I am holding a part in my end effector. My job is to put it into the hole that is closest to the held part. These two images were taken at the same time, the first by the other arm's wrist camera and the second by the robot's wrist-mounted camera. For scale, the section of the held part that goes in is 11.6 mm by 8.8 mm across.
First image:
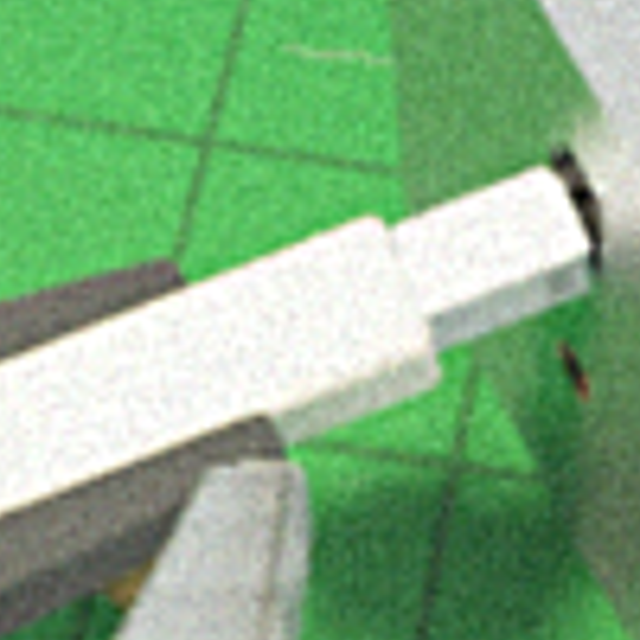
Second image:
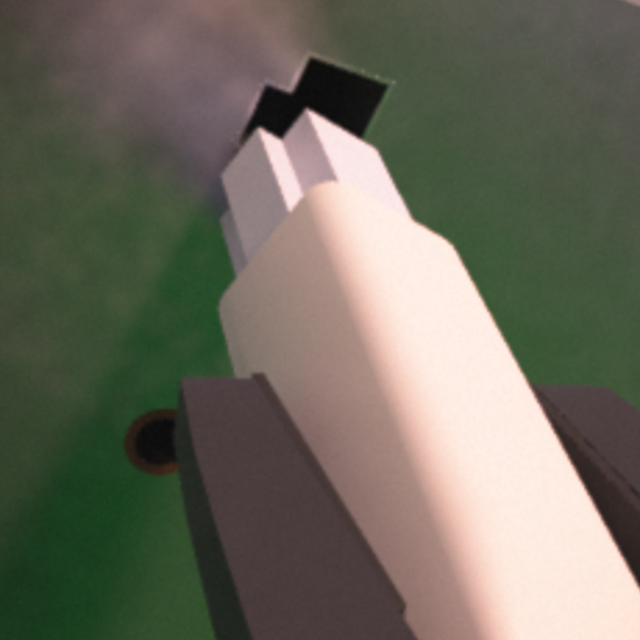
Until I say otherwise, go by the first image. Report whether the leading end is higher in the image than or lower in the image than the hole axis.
Lower
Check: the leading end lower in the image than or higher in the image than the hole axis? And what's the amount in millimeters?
Lower, 2 mm
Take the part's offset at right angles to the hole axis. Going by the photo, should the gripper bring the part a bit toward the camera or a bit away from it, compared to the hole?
A bit toward the camera, 4 mm.
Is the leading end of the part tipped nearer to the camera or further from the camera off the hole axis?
Nearer
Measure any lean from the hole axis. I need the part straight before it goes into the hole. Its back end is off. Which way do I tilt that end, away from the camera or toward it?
Toward the camera.
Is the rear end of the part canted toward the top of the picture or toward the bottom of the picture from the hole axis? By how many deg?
Up, 1 degree
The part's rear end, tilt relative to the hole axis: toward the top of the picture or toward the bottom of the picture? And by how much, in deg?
Up, 1 degree
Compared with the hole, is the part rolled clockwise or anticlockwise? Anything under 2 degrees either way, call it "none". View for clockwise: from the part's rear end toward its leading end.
Clockwise
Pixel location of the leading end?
[571, 235]
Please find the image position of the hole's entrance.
[582, 208]
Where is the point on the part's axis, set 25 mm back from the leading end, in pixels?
[300, 345]
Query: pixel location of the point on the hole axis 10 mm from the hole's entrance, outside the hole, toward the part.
[475, 254]
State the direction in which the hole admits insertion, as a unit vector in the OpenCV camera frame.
[0.89, -0.41, 0.20]
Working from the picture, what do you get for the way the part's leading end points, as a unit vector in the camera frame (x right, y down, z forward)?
[0.92, -0.39, 0.10]
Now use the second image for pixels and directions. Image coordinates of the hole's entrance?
[316, 136]
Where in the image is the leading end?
[296, 183]
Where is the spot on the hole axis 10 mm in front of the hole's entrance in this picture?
[356, 189]
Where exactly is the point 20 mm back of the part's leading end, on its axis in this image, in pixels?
[350, 321]
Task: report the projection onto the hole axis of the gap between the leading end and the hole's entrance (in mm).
1 mm
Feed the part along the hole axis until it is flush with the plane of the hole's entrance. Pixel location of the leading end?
[293, 178]
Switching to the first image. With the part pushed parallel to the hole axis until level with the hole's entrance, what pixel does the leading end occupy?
[580, 231]
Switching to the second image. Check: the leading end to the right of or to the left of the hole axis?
Left
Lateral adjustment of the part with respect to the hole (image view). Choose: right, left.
Right
